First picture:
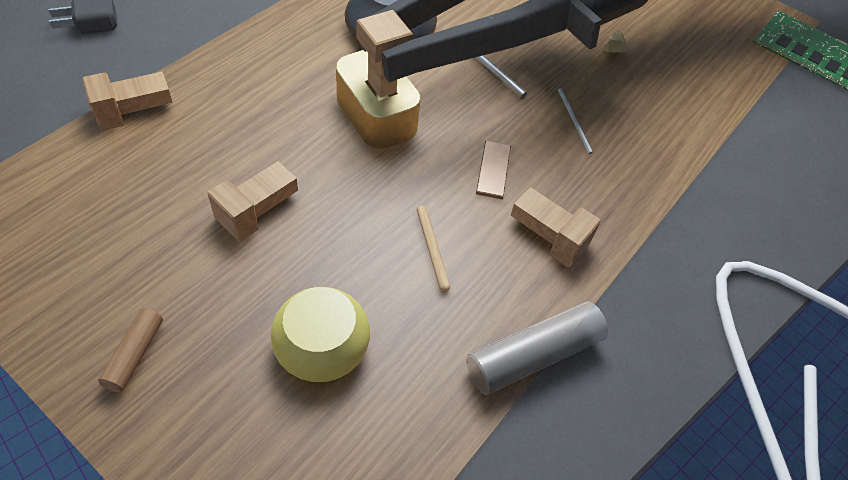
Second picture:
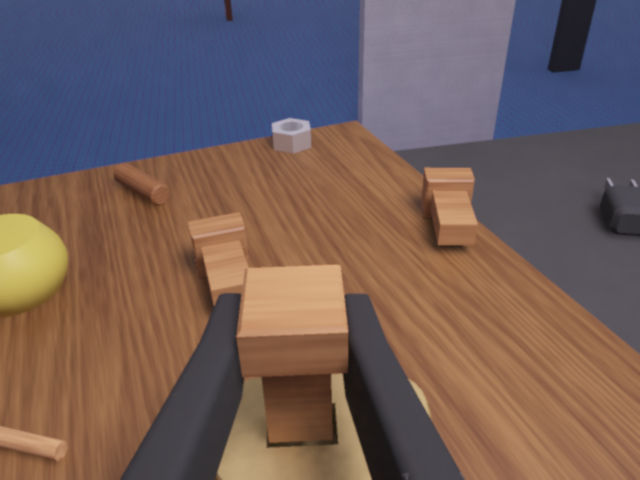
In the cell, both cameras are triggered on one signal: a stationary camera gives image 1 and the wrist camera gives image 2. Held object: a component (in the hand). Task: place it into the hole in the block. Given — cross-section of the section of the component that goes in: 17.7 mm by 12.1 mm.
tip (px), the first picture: (382,86)
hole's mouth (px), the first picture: (381,87)
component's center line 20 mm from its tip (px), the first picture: (383,62)
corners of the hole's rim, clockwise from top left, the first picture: (364,81), (383,74), (398,94), (378,100)
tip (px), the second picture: (300,423)
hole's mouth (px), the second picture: (302,424)
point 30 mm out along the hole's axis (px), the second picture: (297,350)
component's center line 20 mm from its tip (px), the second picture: (297,375)
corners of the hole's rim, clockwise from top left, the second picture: (268,405), (335,402), (338,444), (266,447)
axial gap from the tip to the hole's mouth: 1.2 mm
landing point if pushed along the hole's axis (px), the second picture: (300,425)
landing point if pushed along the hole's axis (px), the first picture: (382,87)
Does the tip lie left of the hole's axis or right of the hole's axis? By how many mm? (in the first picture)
0.6 mm right
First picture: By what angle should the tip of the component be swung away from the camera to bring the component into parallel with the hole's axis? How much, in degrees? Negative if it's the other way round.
0.1
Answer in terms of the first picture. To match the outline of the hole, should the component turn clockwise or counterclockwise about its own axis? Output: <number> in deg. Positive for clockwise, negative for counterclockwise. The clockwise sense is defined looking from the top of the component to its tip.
0.0
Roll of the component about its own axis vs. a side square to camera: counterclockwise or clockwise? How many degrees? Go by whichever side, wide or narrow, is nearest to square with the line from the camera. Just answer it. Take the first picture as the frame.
29.8° counterclockwise
